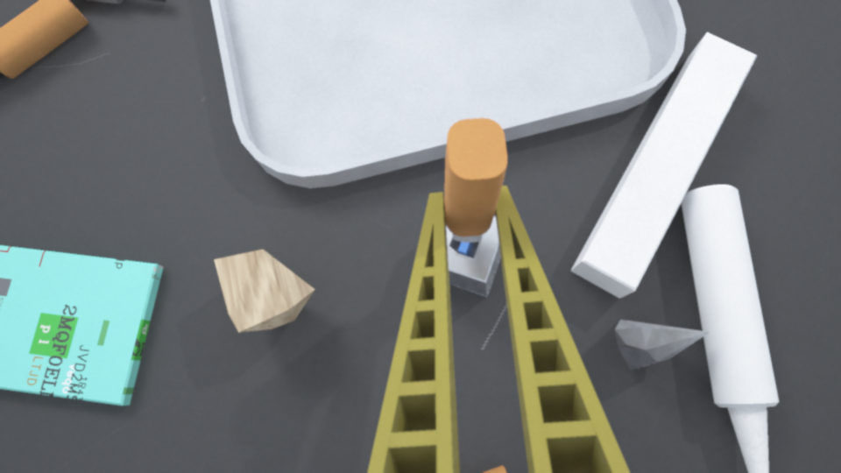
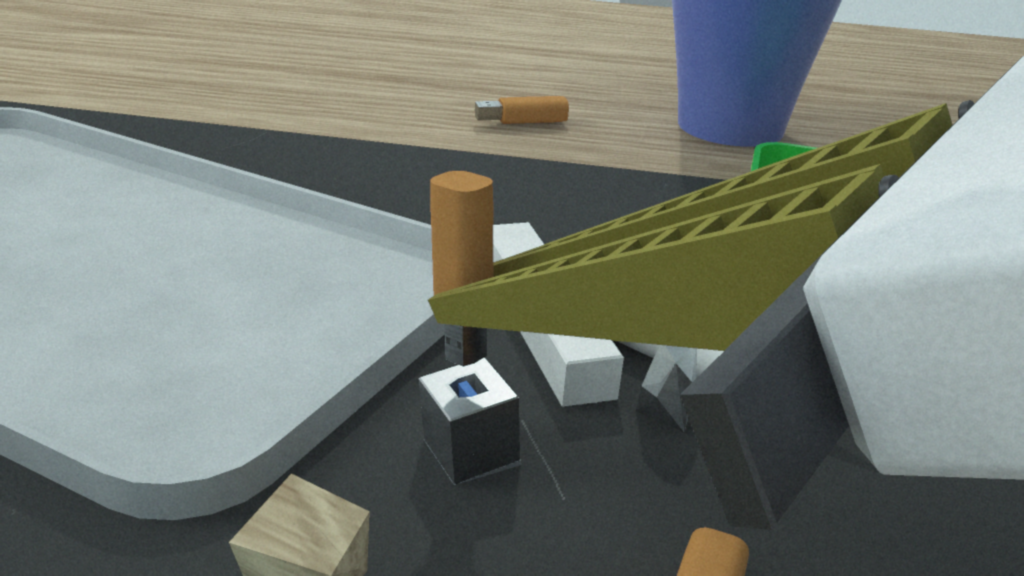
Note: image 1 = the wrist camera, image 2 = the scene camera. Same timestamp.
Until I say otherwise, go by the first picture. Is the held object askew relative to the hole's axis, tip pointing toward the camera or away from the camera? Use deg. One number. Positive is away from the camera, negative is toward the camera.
-2

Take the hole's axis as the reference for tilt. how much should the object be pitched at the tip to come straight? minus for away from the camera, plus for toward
-2°

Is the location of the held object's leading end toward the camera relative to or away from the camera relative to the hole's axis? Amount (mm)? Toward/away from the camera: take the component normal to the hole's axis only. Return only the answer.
Away, 1.0 mm

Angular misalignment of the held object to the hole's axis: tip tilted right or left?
Left

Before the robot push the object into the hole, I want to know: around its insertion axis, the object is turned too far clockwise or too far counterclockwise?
Too far counterclockwise

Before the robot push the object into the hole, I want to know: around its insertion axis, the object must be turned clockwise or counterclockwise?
Clockwise
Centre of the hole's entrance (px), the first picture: (465, 240)
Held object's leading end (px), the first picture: (465, 228)
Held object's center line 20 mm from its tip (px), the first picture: (469, 199)
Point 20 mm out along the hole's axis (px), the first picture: (462, 217)
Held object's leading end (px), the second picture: (464, 357)
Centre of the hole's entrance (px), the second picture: (467, 386)
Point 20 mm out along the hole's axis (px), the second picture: (464, 318)
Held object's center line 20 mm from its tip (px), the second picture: (463, 282)
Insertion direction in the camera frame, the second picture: [0.02, 0.85, 0.53]
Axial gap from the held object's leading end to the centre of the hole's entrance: 8.0 mm
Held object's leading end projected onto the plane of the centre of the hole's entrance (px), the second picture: (465, 384)
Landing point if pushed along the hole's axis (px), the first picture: (466, 236)
